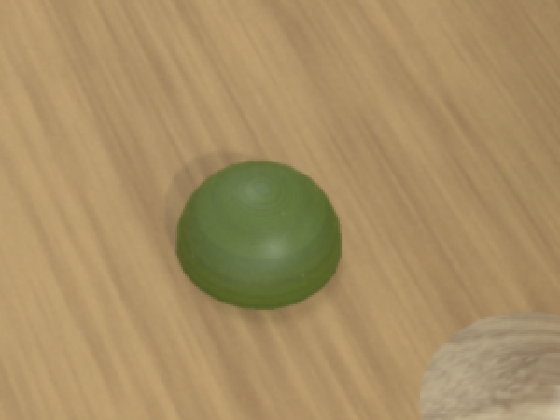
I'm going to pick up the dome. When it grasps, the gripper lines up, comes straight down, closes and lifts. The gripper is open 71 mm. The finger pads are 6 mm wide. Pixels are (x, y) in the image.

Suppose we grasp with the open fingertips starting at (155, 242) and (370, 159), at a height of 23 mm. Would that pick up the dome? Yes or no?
No
